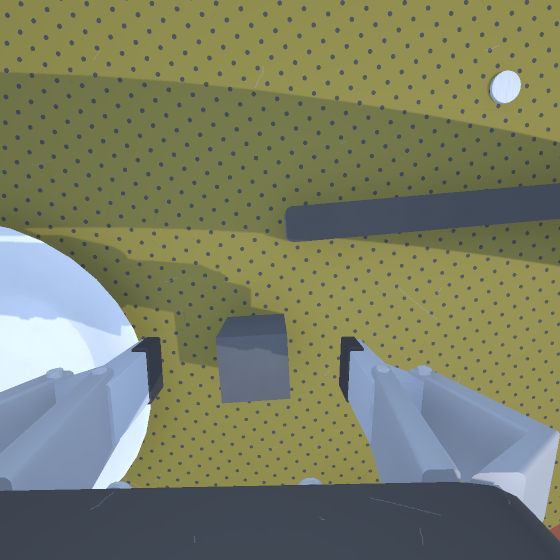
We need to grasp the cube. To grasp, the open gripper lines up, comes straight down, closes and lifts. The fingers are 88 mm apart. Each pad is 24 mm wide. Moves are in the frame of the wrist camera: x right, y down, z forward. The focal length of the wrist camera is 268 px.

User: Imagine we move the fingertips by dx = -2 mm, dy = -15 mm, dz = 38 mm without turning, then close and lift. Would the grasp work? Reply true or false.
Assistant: true
